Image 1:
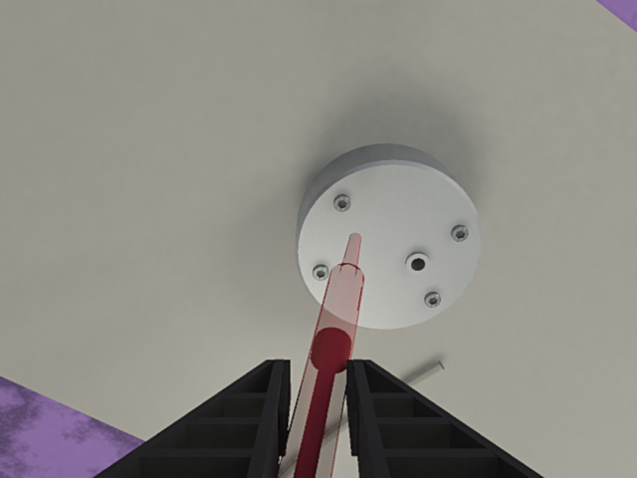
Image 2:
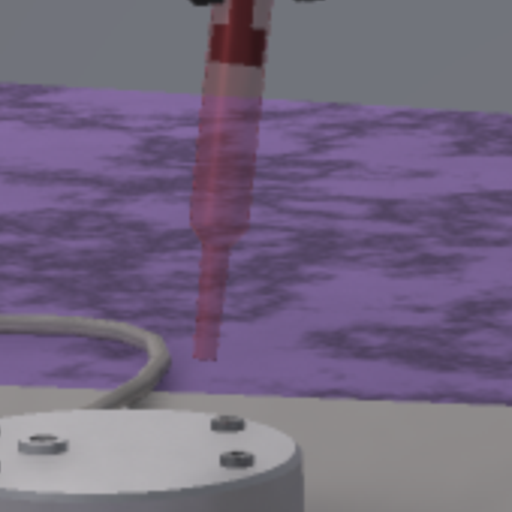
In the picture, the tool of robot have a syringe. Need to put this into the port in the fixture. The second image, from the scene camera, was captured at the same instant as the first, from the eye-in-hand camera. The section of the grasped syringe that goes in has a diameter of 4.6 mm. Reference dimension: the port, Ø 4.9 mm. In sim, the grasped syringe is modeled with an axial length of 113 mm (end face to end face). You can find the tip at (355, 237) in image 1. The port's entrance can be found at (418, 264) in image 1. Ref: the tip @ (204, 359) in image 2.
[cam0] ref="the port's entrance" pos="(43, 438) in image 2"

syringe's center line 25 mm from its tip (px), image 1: (345, 285)
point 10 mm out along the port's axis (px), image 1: (423, 278)
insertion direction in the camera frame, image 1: [0.00, -0.41, 0.91]
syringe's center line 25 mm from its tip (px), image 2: (220, 204)
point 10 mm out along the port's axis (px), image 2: (41, 378)
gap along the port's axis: 15 mm
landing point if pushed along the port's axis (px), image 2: (206, 448)
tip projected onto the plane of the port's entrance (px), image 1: (352, 219)
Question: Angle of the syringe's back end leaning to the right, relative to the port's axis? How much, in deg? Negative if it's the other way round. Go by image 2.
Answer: 7
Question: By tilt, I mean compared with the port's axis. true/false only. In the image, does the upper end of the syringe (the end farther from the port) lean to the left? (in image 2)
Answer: false
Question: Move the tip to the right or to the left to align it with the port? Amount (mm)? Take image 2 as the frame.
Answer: 26 mm left
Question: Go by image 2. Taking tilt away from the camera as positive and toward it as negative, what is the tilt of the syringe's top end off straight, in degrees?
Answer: +9°
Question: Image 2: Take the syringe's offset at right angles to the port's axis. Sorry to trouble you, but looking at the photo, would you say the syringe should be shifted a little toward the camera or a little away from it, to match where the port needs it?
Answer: away
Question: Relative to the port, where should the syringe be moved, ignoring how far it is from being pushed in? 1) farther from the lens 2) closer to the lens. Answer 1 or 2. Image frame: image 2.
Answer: 1
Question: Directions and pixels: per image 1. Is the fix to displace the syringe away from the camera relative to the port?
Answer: Yes
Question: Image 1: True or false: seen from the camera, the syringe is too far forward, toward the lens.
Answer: True
